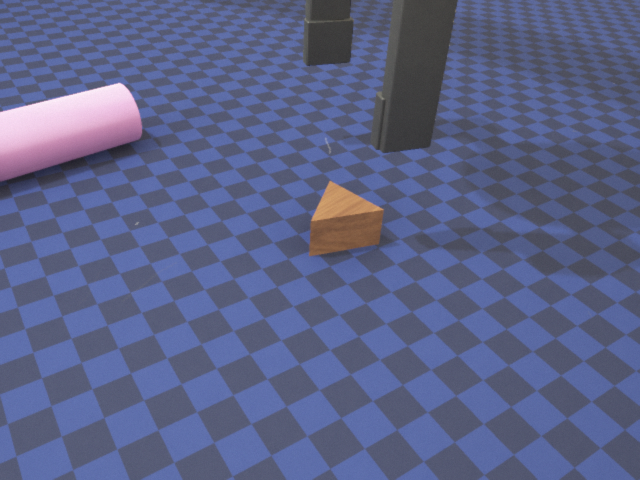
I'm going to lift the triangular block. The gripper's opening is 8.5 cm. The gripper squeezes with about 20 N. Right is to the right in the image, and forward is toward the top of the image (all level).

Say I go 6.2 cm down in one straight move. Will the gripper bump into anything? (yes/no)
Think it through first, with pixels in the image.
Path of the gripper's tip: [358, 97] to [348, 204]
Height above the table: 4.8 cm to -1.4 cm
After 2.9 cm, a finger hits the triangular block at [364, 201].
Answer: yes
